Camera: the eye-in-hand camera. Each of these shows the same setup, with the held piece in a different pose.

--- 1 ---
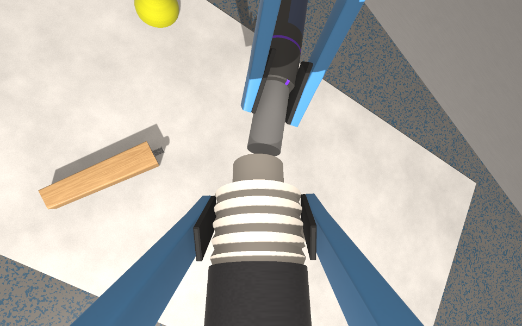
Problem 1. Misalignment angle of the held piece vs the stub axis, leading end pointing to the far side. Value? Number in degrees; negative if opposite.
+8
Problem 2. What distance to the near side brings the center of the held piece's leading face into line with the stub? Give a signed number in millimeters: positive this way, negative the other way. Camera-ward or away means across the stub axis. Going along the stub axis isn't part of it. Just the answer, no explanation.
+1.1
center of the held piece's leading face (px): (258, 165)

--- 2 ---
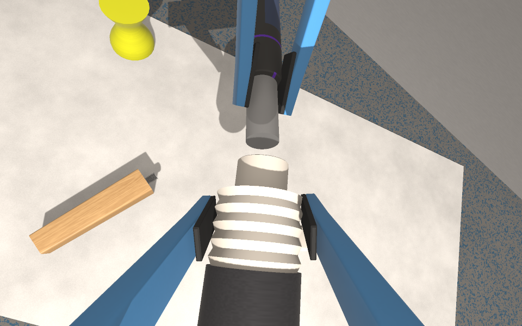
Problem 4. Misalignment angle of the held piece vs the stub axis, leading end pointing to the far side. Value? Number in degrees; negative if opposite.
-6
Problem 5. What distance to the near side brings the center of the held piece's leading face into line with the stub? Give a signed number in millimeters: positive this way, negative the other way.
-0.3
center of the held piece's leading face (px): (263, 163)

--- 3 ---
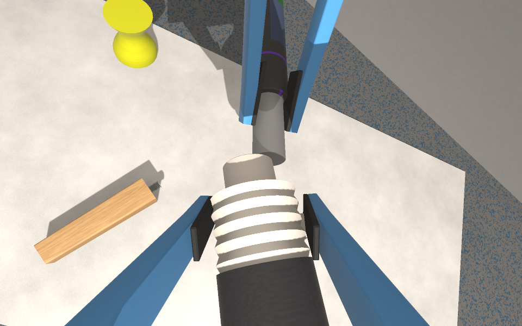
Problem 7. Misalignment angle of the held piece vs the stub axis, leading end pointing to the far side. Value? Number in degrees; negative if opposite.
+1
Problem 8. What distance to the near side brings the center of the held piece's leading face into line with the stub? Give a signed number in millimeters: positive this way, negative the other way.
-2.4
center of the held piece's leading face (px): (247, 165)

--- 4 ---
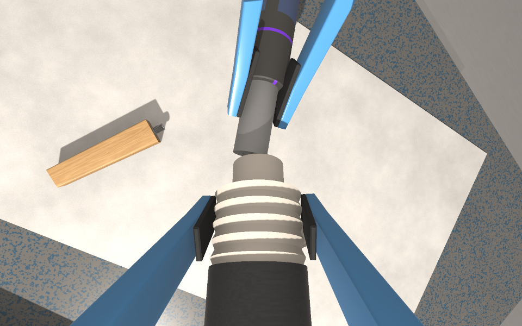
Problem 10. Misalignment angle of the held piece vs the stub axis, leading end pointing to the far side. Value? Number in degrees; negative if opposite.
+19
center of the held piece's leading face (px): (258, 165)
